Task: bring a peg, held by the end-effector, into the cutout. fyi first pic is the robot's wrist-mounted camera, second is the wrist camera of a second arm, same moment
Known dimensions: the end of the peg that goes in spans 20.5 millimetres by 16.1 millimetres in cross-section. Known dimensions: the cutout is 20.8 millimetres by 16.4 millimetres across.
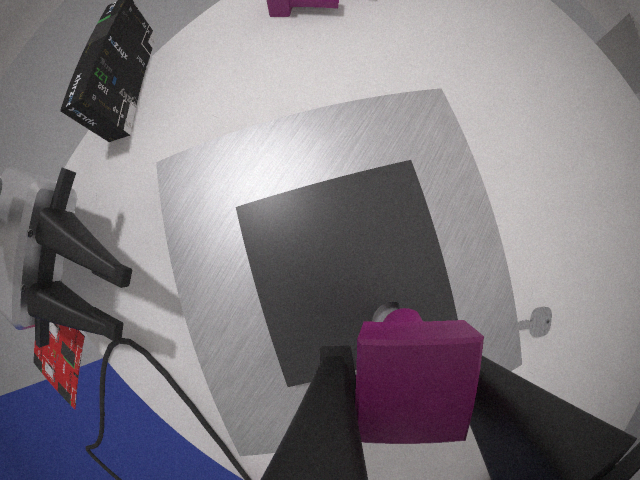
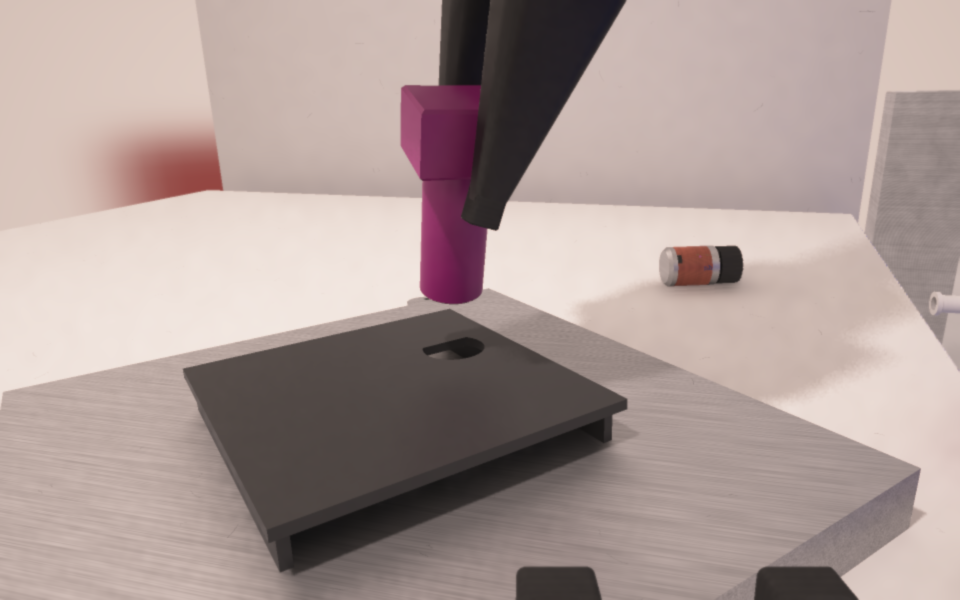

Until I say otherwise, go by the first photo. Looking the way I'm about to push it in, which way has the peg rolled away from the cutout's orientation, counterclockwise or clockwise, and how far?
Clockwise, 16°.
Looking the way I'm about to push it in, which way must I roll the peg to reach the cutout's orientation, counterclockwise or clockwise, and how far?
Counterclockwise, 16°.
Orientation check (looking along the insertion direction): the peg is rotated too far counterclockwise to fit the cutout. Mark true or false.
False
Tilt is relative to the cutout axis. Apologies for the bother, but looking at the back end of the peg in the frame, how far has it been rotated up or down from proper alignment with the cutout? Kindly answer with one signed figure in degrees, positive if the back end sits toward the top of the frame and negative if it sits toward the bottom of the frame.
-2°
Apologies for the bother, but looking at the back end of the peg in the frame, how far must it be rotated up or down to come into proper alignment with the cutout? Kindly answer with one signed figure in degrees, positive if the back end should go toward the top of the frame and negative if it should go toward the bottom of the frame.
+2°
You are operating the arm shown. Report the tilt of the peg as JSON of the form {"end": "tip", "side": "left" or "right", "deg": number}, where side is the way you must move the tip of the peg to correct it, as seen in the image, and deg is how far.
{"end": "tip", "side": "left", "deg": 14}
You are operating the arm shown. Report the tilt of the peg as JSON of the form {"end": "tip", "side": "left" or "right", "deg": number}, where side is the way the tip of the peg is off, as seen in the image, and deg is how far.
{"end": "tip", "side": "right", "deg": 14}
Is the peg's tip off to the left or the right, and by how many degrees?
The right, 14°
